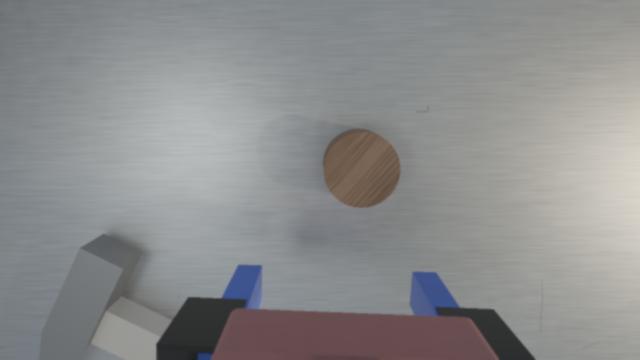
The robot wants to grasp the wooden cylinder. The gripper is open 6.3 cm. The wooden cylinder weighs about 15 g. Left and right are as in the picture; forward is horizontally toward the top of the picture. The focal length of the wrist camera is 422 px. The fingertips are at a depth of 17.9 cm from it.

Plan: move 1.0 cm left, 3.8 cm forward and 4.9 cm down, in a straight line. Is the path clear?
No

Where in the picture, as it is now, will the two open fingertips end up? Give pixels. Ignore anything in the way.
[253, 174] and [374, 179]

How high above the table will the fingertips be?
0.4 cm

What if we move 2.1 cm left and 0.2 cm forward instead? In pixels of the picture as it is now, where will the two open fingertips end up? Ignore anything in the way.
[211, 276] and [360, 282]
